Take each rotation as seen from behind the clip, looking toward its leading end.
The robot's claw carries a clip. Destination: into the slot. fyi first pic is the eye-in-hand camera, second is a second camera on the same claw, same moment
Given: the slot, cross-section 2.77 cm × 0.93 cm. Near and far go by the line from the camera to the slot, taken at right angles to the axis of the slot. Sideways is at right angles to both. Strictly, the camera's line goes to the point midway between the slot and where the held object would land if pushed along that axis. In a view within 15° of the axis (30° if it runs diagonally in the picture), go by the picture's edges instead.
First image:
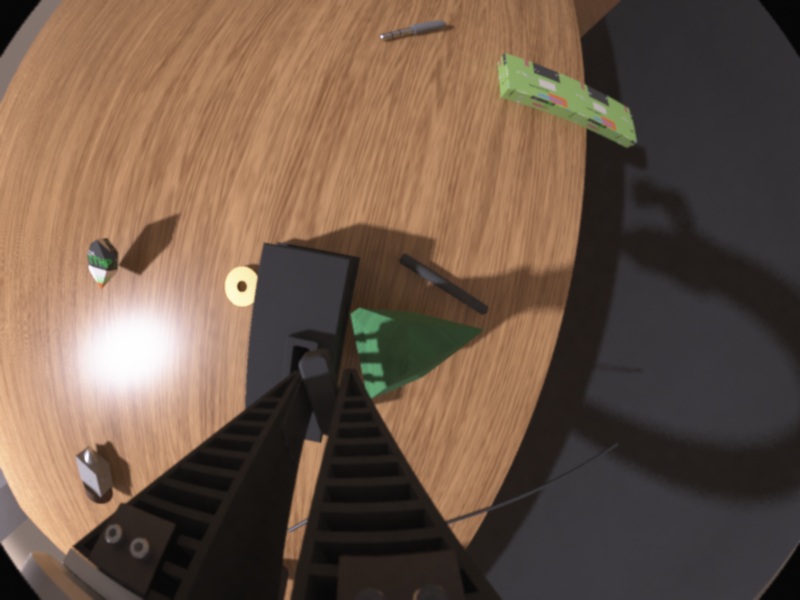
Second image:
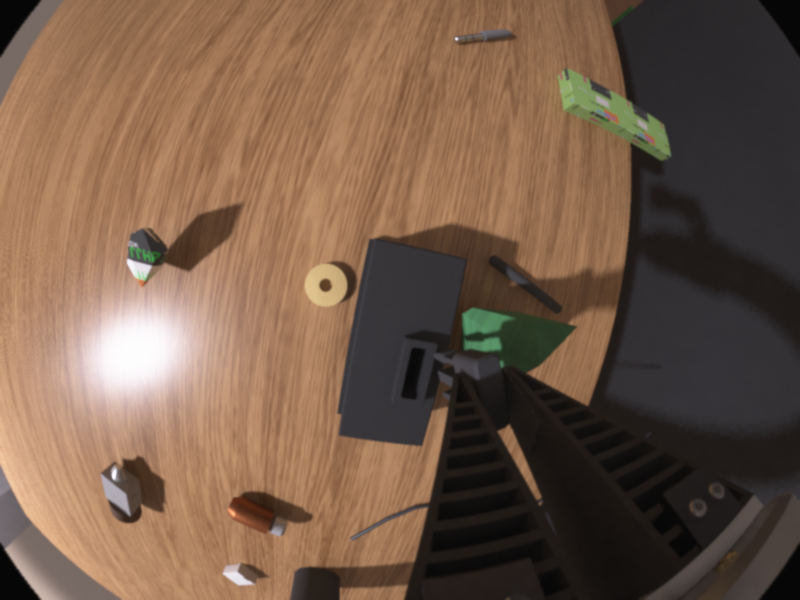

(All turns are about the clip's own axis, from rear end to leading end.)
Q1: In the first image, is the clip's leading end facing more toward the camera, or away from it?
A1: Away
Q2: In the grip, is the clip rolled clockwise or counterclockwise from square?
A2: Counterclockwise
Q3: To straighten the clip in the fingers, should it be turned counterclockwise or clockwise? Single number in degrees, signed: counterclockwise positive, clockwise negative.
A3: -11
